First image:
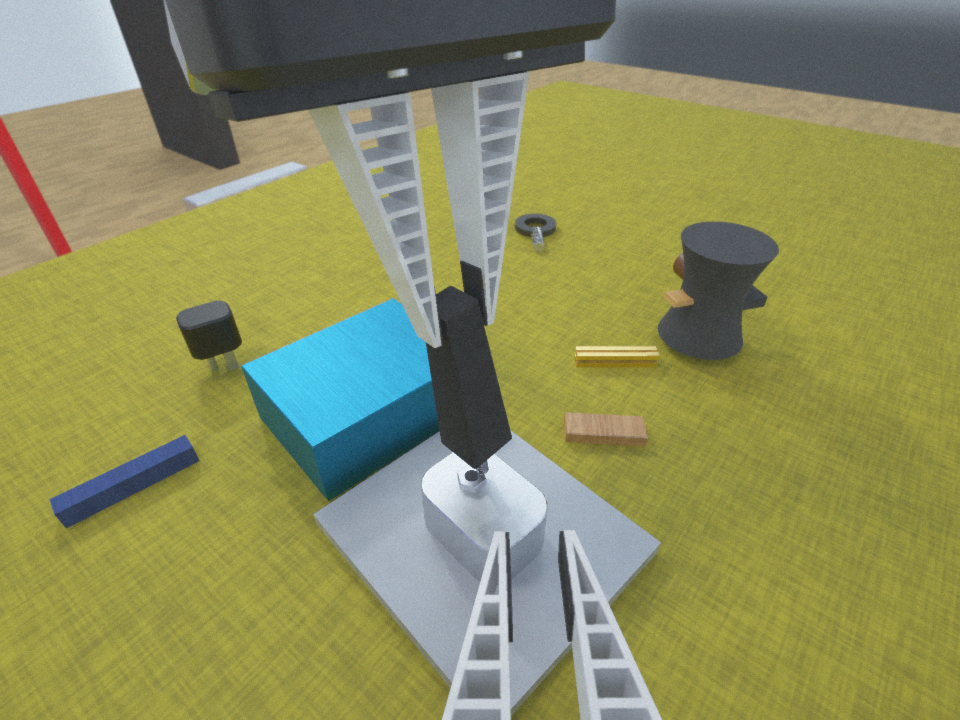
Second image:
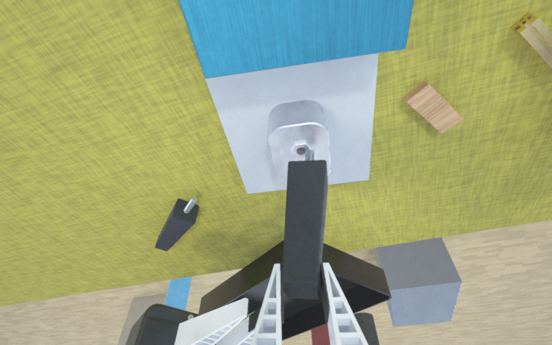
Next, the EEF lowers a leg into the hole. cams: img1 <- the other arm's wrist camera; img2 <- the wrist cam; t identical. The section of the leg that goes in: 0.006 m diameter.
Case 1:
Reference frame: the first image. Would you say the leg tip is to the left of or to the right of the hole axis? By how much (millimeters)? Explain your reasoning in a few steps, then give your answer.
Tip at x=482, y=469, hole at x=471, y=475
Gap along the axis ≈ 0.5 mm
Pushed straight in, it lands at x=482, y=470
Its miss has a component of 11.0 px to the right
Scale that way ≈ 2.2 px/mm
Offset = 11.0 / 2.2 = 5.0 mm
Answer: 5.0 mm right

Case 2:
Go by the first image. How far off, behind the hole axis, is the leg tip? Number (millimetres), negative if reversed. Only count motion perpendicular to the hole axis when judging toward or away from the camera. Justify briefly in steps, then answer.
The first image: tip at x=482, y=469, hole at x=471, y=475
The second image: tip at x=310, y=151, hole at x=301, y=151
Let g be the gap along the axis, d the offset away from the first image's camera, and s the offset to the right in the first image
s ≈ 5.0 mm
In the first image it looks 2.7 mm out along the axis: 0.62 g + 0.78 d - 0.01 s = 2.7
In the second image it looks 1.0 mm out along the axis: 0.66 g - 0.57 d + 0.49 s = 1.0
Solving: g = 0.5 mm, d = 3.1 mm
Answer: 3.1

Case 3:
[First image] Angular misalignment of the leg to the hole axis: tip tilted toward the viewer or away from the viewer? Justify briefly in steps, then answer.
If it were straight, the leg would be seen about 39° from end-on
It's seen about 37° from end-on
Its back end leans 39 - 37 = 2° toward the viewer, so its tip points away from the viewer
Answer: Away

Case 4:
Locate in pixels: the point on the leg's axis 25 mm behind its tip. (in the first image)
x=475, y=434

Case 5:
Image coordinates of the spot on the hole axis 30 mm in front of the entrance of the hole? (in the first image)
x=470, y=429

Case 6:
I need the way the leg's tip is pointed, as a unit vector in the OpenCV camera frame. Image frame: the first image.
[0.12, 0.73, 0.67]

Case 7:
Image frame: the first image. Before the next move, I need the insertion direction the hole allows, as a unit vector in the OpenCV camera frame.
[0.00, 0.77, 0.63]

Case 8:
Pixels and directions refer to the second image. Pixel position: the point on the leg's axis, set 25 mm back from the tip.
x=308, y=178

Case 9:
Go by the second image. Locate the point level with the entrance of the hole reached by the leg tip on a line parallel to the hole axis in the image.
x=310, y=151
